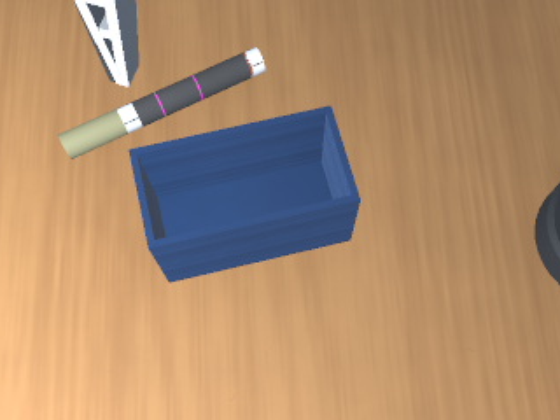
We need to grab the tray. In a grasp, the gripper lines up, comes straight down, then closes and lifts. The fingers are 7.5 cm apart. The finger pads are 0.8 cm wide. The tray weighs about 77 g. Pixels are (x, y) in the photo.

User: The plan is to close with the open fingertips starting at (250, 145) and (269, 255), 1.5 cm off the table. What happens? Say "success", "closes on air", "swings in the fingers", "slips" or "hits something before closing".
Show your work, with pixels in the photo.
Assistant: Way in: clear.
The fingers overlap it by 3.6 cm from their tips.
Width at the pads: 6.1 cm
Once gripped, the pads press on it about 5° from head-on.
Weight: about 77 g
Center of mass: (247, 201), 0.8 cm horizontally from the middle of where it's gripped
The pads can hold that.
Answer: success
